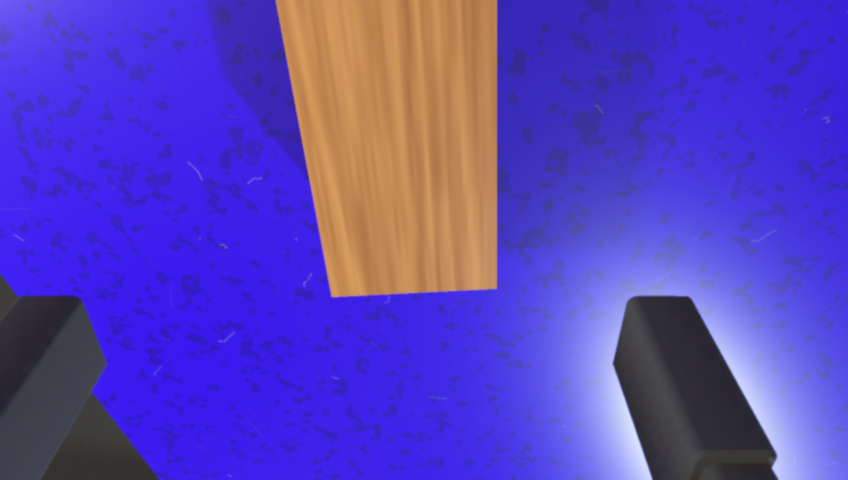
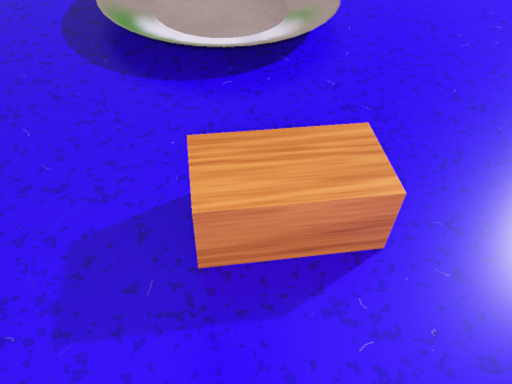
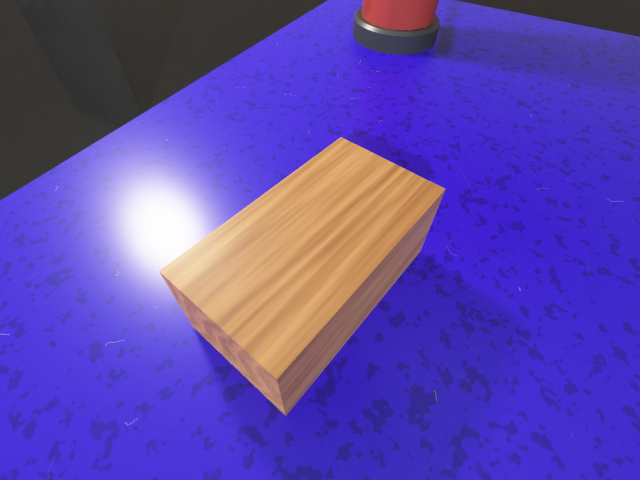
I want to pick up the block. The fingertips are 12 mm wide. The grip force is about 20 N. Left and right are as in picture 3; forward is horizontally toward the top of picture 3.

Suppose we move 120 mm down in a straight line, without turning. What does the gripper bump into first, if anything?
Nothing
